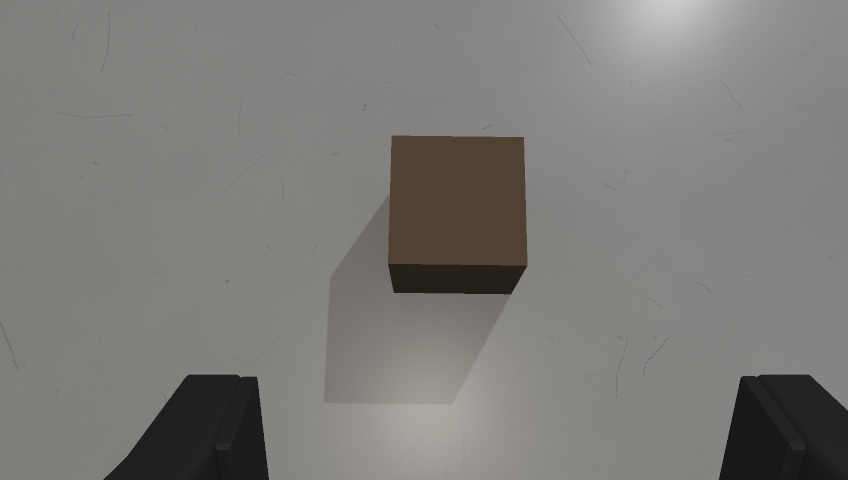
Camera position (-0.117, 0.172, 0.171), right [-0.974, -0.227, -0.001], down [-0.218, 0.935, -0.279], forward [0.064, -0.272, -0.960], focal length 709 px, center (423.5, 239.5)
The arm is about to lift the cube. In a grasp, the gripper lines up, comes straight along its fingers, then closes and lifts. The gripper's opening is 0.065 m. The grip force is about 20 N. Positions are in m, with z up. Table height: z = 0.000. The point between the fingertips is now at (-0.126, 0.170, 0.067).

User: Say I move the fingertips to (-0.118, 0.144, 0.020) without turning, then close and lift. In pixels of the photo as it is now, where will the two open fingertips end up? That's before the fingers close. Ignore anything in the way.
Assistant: (311, 313) and (612, 313)

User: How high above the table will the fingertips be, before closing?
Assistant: 0.020 m

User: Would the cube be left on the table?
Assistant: Yes
